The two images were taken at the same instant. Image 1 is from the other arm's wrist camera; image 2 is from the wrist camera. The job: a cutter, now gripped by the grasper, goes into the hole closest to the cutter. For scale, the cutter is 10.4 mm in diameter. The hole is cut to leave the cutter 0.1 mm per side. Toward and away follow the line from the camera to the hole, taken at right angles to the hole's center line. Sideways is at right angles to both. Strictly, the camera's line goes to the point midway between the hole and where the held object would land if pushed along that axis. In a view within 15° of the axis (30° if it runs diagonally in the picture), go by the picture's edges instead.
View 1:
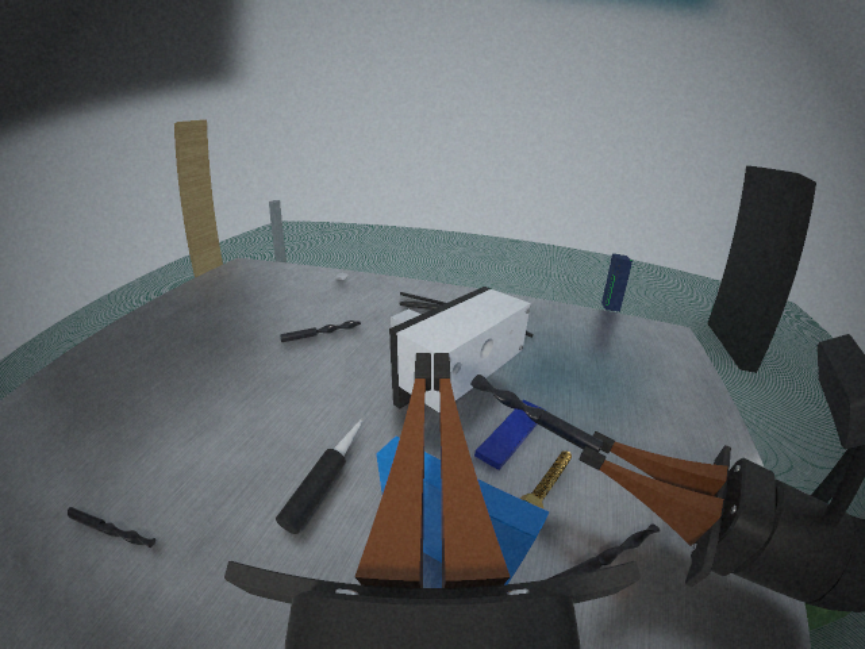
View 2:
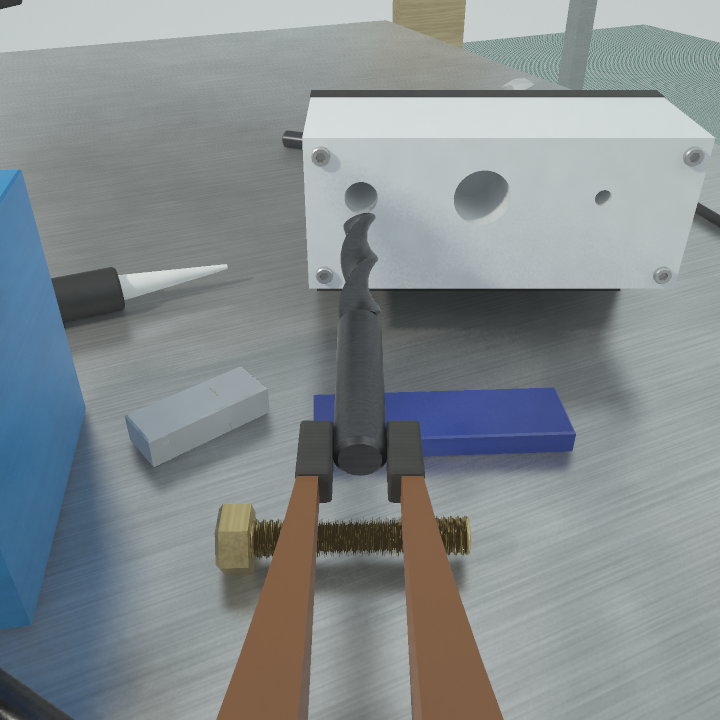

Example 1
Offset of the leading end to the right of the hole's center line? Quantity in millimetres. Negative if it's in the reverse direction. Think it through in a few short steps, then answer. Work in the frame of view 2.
Leading end at (359,221), hole at (361,198)
Gap along the axis ≈ 17.3 mm
Pushed straight in, it lands at (359,199)
Its miss has a component of 1.8 px left
Scale that way ≈ 3.14 px/mm
Offset = 1.8 / 3.14 = 0.6 mm
=> -0.6

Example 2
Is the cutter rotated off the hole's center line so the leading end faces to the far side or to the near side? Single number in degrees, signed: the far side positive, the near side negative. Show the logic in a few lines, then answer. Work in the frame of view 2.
If it were straight, the cutter would be seen about 24° from end-on
It's seen about 26° from end-on
Its tail end leans 26 - 24 = 2° to the far side, so its leading end points to the near side
=> -2

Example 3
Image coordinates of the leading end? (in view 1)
(474,379)

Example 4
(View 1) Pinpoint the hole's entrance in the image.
(456,368)

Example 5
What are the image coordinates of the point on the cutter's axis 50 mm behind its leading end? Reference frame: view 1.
(533,412)

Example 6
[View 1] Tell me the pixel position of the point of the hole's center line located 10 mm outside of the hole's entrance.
(467,374)

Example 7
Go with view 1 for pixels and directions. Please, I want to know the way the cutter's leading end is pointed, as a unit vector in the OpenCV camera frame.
[-0.73, -0.37, 0.57]

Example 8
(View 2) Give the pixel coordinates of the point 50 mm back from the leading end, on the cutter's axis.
(359,312)

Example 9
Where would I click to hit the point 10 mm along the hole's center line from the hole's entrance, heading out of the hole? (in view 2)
(361,210)

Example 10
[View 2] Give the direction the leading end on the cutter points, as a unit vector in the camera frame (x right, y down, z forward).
[0.00, -0.60, 0.80]

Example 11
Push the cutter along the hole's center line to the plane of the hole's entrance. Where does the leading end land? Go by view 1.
(456,369)

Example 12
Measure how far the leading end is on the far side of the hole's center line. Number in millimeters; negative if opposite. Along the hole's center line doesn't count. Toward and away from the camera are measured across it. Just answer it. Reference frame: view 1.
-0.1
